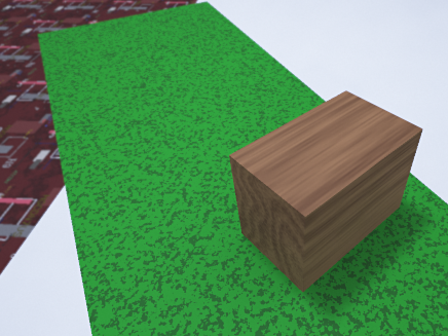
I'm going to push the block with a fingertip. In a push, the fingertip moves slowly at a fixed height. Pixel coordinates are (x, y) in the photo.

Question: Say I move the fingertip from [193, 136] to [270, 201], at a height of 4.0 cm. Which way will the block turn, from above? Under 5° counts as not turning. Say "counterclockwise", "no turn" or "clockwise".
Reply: counterclockwise
